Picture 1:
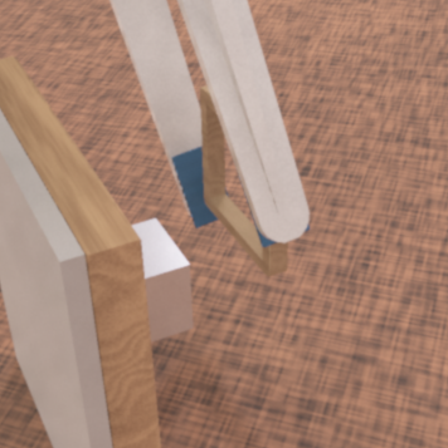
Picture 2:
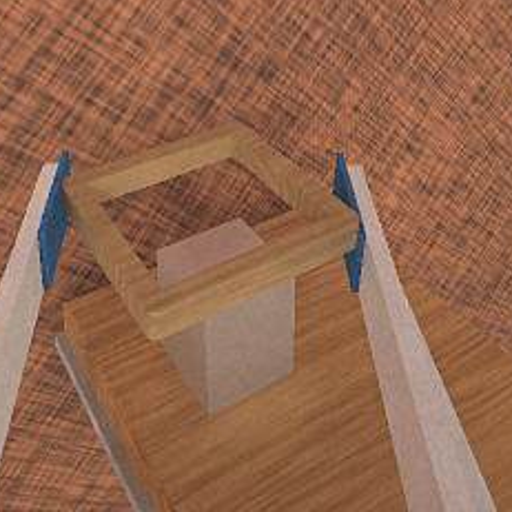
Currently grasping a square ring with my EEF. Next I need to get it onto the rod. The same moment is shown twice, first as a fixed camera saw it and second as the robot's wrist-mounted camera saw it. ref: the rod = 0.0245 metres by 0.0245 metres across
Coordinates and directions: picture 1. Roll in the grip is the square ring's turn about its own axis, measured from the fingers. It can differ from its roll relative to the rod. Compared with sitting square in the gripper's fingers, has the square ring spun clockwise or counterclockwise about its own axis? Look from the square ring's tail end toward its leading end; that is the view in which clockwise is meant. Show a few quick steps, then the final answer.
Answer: Across its leading end, its midline runs from (232, 116) to (234, 239)
Square in the fingers, that would run from (215, 109) to (251, 251)
So it's rolled about 30° counterclockwise
Answer: Counterclockwise
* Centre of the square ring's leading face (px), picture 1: (233, 180)
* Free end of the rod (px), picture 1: (174, 272)
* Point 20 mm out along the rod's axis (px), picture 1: (234, 253)
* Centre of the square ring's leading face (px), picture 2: (203, 223)
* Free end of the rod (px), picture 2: (223, 261)
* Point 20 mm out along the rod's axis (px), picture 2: (221, 190)
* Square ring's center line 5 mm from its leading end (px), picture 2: (202, 203)
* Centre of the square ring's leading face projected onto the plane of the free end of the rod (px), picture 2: (208, 328)
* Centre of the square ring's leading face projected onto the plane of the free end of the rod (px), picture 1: (153, 204)
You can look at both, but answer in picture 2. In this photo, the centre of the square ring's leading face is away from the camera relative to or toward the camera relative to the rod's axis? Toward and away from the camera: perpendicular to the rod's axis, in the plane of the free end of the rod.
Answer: Toward
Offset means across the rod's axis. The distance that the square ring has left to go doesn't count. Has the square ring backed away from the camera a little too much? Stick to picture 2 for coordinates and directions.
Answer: No
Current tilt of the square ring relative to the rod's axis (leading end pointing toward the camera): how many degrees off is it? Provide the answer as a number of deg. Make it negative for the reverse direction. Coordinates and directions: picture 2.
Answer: 0
